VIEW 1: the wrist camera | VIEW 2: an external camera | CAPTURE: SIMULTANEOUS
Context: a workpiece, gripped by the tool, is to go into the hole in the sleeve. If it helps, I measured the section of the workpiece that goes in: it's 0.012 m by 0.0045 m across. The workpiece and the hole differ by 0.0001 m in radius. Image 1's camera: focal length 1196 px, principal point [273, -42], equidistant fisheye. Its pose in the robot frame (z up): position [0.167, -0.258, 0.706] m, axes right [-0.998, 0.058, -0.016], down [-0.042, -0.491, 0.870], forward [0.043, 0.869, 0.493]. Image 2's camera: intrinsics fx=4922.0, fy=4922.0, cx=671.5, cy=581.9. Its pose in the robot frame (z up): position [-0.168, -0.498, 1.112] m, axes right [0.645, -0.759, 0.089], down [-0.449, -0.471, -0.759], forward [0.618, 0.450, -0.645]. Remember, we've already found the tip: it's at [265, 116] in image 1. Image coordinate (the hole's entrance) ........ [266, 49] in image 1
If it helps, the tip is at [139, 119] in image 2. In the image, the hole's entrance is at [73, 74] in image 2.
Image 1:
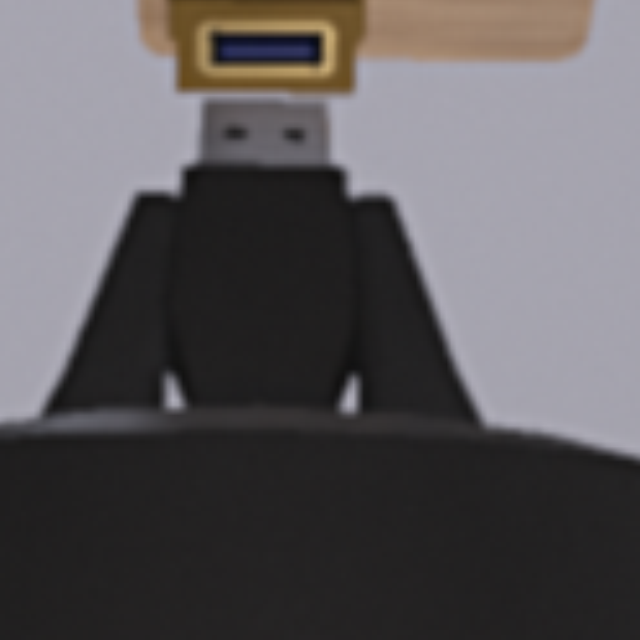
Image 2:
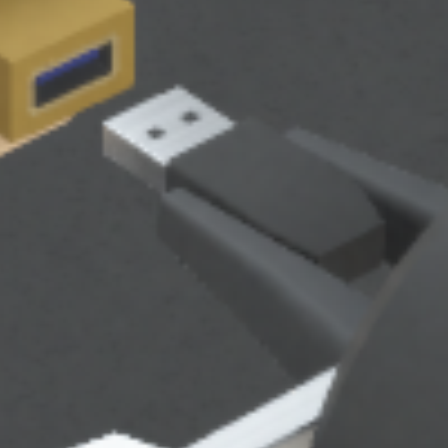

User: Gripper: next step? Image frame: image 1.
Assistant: It's lined up and straight, so slide it straight in.
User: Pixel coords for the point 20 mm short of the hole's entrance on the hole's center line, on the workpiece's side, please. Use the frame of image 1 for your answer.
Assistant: [264, 171]
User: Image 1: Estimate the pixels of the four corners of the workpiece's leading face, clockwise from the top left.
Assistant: [202, 96], [328, 98], [326, 135], [203, 133]
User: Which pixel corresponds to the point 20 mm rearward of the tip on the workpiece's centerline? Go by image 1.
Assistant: [263, 260]
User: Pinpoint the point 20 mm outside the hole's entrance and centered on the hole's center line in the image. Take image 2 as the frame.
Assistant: [187, 151]
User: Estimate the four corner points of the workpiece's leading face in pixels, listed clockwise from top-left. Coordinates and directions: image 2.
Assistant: [101, 122], [178, 84], [177, 116], [100, 153]
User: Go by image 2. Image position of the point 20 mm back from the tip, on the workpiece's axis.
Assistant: [255, 197]
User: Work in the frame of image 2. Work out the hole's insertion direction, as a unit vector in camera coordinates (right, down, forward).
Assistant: [-0.72, -0.50, 0.48]
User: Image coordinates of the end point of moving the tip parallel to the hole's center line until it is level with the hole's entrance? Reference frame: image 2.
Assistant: [73, 74]
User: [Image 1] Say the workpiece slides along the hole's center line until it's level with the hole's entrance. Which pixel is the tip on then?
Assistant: [265, 49]
